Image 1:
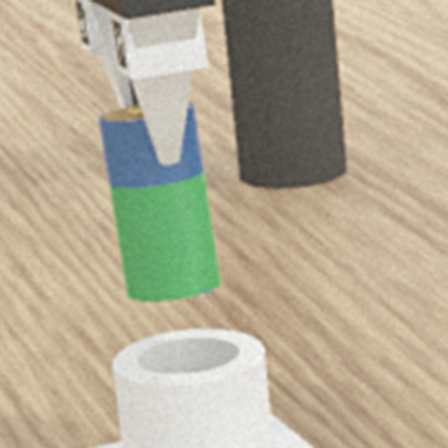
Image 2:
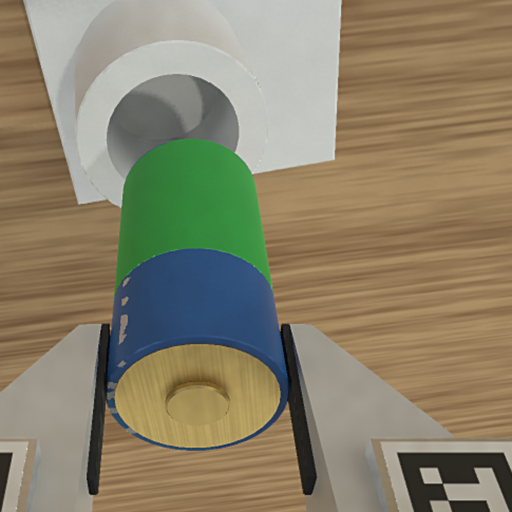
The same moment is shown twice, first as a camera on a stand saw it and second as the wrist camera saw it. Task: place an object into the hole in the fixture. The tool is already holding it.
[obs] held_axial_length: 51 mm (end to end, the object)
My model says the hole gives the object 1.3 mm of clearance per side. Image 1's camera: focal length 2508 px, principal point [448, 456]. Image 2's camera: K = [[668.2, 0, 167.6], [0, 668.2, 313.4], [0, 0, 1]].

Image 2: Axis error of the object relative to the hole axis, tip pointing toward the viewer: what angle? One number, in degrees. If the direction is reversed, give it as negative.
0.2
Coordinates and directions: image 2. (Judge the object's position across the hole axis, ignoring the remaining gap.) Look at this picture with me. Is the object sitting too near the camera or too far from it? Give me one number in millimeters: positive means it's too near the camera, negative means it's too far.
-2.1 mm
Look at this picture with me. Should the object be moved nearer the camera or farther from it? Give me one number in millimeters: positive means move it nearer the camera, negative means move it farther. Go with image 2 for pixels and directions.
+2.1 mm
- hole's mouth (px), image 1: [188, 355]
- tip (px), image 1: [174, 290]
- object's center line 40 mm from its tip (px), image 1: [152, 147]
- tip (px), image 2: [189, 197]
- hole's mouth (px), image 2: [173, 139]
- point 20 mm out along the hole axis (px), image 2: [184, 189]
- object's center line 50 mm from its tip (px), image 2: [197, 400]
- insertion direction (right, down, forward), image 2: [-0.11, -0.68, 0.73]
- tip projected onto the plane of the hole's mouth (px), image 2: [177, 147]
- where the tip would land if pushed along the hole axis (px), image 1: [182, 357]
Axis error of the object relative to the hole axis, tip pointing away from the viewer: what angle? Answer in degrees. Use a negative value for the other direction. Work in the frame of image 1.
-5.7
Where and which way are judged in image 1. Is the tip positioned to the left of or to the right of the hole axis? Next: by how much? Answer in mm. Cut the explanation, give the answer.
left, 1.7 mm
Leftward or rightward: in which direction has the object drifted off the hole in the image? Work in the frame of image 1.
Leftward
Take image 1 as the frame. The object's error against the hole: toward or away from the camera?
Toward
